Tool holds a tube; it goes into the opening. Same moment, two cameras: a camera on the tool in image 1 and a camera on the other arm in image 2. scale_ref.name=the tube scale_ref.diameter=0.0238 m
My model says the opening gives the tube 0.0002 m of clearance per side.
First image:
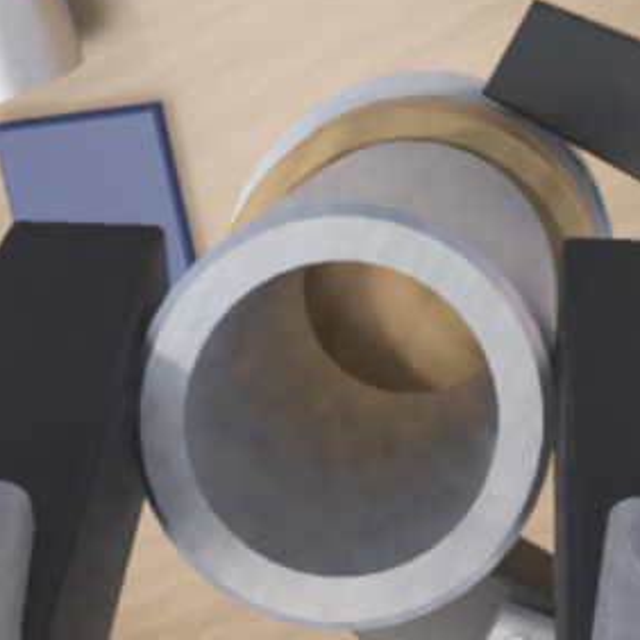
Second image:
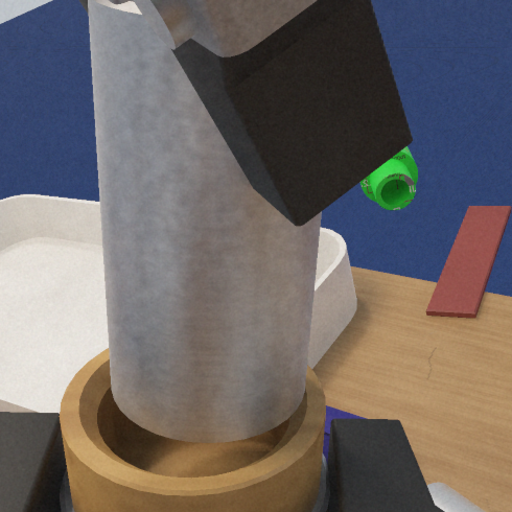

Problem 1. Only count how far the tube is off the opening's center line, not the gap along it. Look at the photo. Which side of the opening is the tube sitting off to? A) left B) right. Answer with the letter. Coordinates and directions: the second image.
B
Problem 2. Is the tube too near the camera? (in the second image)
No
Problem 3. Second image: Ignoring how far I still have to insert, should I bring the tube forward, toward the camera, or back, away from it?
I should bring it forward.
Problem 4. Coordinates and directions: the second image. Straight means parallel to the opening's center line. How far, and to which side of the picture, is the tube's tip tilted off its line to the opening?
2° to the left
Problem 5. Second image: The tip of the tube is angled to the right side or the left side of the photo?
It is angled to the left side.
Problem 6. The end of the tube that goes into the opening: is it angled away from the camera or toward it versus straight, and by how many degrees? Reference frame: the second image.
Toward the camera, 2°
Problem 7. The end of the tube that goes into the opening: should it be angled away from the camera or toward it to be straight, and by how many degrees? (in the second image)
Away from the camera, 2°
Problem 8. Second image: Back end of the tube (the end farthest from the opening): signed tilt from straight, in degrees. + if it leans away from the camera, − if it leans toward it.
2°
